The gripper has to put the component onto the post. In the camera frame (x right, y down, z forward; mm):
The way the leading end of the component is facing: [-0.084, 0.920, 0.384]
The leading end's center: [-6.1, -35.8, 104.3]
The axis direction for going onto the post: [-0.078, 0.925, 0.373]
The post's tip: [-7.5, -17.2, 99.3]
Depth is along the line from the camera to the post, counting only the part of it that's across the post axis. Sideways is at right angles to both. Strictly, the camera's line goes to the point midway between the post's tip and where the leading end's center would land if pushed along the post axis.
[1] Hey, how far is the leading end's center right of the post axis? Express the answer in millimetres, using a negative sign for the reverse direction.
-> 0.9

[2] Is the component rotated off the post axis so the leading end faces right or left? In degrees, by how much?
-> 0°

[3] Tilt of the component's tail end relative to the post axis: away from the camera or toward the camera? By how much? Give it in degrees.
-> 1° toward

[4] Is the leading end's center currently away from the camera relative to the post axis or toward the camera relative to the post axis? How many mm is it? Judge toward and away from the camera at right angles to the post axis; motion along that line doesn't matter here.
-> 11.6 mm away
